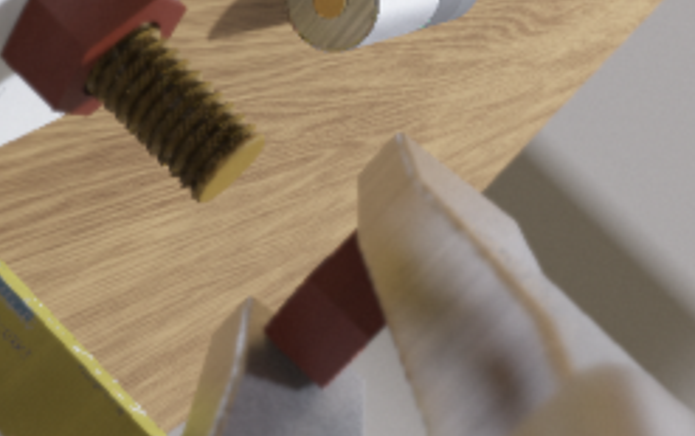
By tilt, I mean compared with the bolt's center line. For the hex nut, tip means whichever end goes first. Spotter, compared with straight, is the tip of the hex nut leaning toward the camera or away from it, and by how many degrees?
Toward the camera, 2°

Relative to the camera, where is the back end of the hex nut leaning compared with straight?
Away from the camera

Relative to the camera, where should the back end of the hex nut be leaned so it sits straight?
Toward the camera
